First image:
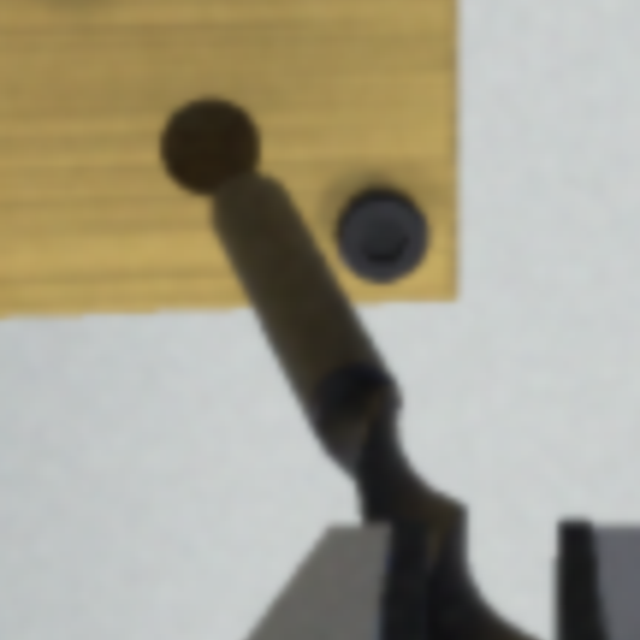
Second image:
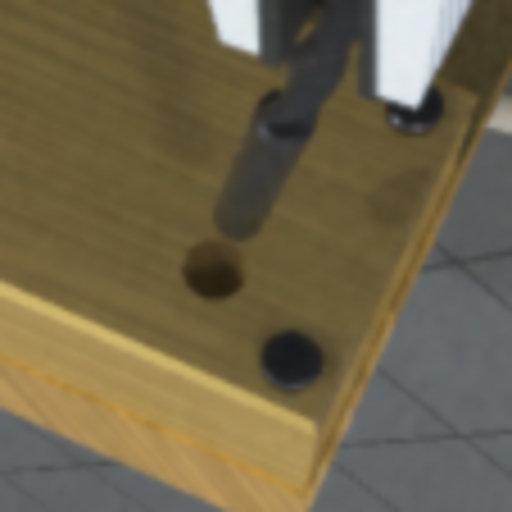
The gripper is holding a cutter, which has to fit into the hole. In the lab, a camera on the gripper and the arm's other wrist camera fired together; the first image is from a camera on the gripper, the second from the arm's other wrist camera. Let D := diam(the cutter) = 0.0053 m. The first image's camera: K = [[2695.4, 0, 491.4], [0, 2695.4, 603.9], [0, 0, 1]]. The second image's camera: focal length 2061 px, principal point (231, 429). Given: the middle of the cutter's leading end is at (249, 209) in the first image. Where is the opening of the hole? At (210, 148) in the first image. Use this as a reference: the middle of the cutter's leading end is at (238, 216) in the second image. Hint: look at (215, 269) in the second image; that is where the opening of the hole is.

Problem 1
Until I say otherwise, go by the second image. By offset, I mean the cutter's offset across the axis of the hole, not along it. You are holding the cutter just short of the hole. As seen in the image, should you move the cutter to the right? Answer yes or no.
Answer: No
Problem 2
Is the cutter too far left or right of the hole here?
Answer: right
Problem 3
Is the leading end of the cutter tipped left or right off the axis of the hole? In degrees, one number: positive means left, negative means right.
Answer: 6
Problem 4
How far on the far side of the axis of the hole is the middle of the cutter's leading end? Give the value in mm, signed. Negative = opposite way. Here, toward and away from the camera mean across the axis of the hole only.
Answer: -1
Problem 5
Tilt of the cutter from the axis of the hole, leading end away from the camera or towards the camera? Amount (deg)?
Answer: away, 8°
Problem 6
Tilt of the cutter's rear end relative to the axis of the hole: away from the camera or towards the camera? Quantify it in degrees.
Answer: towards, 8°
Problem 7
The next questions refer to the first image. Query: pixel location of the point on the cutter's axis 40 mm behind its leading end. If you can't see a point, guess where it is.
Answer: (413, 517)
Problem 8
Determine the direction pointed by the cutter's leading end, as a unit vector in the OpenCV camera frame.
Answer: [-0.28, -0.51, 0.82]
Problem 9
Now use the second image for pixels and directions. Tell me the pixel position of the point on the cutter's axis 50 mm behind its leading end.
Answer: (336, 12)
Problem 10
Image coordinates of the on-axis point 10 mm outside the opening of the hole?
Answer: (219, 226)
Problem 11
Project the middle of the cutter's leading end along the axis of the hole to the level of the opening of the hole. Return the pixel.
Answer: (230, 276)
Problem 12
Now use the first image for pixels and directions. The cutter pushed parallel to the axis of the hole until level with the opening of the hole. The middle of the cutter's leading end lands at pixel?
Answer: (237, 147)
